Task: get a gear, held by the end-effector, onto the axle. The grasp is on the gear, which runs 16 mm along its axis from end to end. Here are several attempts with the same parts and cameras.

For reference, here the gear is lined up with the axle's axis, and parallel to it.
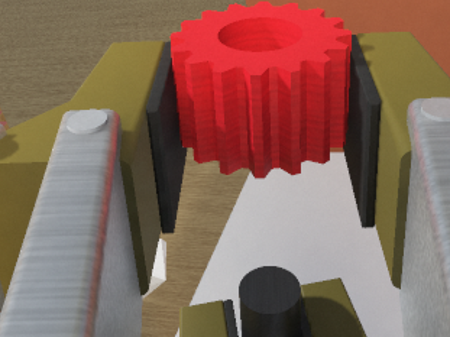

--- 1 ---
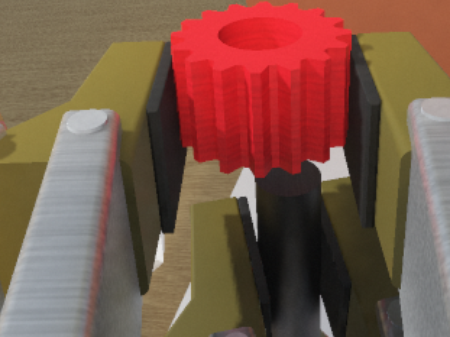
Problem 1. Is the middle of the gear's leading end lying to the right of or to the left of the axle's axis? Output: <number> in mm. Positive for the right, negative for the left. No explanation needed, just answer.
-4

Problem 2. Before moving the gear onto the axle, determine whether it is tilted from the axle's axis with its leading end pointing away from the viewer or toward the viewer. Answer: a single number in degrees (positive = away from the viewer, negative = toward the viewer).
0

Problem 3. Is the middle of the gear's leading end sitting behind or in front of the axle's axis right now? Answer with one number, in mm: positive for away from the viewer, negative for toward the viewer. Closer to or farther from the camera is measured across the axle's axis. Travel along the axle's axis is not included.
-3
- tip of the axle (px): (288, 175)
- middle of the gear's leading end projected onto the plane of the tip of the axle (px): (265, 186)

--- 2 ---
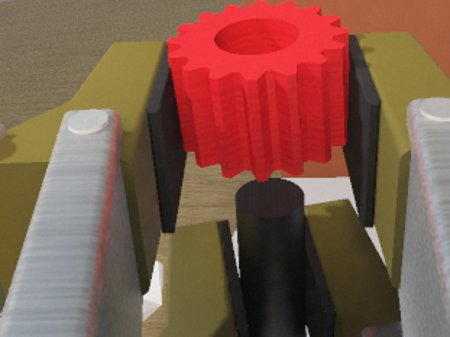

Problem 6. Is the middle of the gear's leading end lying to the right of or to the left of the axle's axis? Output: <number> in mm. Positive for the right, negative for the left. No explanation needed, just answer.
0

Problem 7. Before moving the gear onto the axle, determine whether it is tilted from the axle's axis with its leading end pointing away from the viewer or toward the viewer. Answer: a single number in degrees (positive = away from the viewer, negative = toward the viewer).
6

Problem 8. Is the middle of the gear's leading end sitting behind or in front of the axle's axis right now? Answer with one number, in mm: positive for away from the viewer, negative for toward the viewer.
2
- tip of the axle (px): (269, 196)
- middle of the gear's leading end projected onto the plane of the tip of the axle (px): (267, 190)
